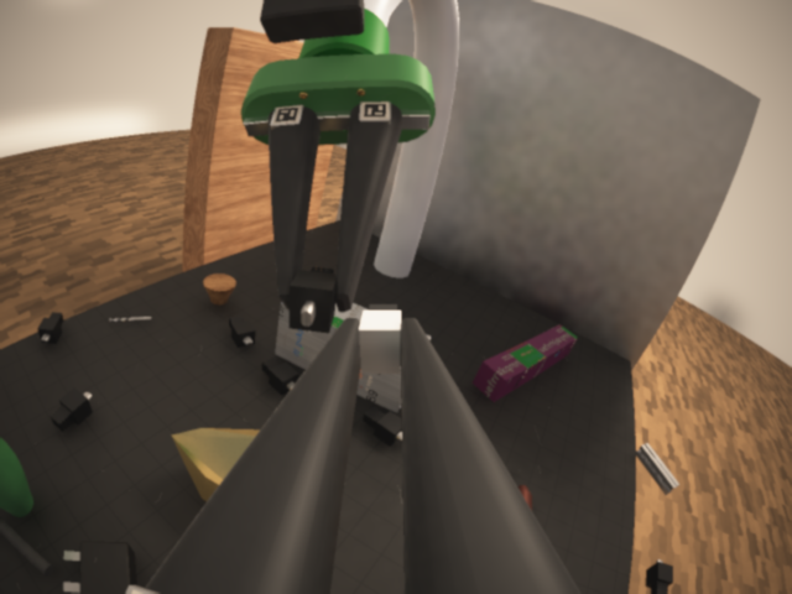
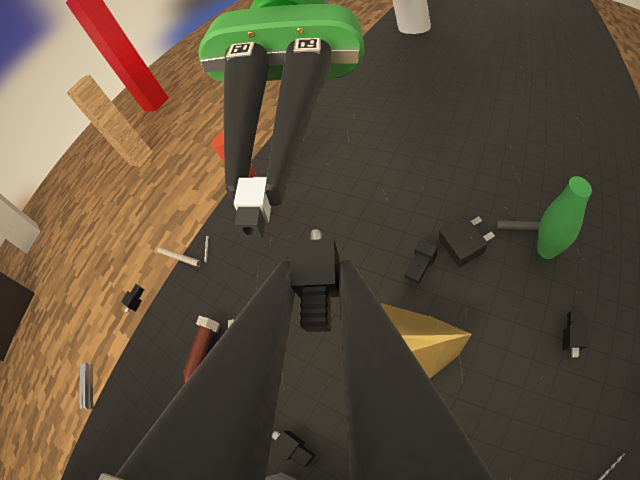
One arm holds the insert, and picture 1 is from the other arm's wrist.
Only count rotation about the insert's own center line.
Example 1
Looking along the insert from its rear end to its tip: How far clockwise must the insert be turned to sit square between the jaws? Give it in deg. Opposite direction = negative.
8

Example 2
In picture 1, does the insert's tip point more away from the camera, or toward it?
toward
